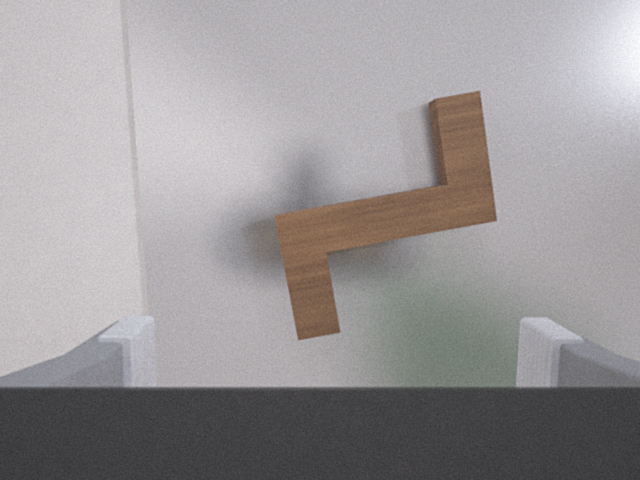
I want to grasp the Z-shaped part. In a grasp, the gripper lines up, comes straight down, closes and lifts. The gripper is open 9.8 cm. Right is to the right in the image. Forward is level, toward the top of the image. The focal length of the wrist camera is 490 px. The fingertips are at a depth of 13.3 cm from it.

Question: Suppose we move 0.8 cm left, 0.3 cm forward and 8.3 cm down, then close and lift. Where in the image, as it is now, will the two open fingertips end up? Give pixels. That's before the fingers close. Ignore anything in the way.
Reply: (193, 282) and (417, 283)

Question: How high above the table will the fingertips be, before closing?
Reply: 0.2 cm

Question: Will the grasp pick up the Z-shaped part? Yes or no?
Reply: Yes
